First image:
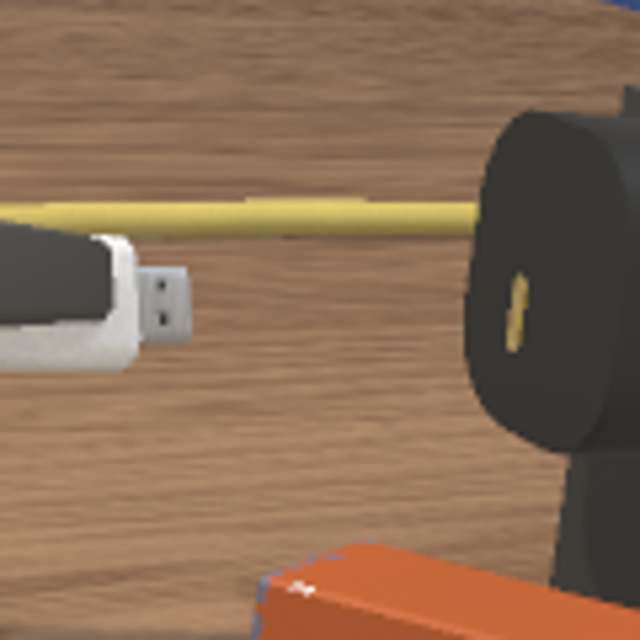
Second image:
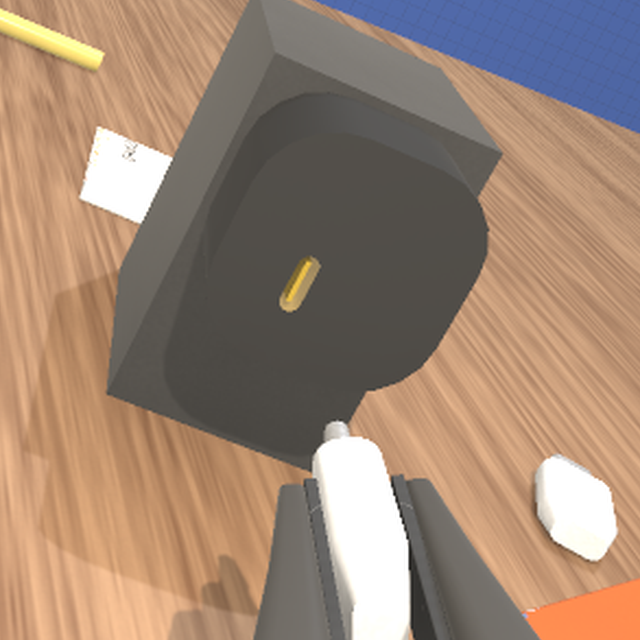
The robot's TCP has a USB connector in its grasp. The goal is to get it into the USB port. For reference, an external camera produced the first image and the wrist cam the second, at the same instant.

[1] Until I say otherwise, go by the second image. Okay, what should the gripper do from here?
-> Turn the USB connector 26° clockwise, as seen from its tail end. Then slide it straight in.
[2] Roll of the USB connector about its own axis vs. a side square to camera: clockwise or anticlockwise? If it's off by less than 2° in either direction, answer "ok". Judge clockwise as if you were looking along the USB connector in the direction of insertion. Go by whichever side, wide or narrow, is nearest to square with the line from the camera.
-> Clockwise
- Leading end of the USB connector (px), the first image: (186, 305)
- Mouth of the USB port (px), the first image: (516, 313)
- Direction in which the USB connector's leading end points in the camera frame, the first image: [0.80, 0.05, 0.60]
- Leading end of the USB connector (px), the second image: (335, 452)
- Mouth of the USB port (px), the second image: (299, 284)
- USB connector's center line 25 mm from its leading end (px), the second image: (377, 623)
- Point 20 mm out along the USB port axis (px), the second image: (315, 358)
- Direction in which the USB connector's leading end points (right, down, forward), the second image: [-0.05, -0.33, 0.94]
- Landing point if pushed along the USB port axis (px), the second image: (300, 284)
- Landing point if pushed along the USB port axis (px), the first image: (517, 313)
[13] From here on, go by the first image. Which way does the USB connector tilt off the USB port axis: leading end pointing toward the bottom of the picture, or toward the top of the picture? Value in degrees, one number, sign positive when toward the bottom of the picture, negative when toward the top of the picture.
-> 0
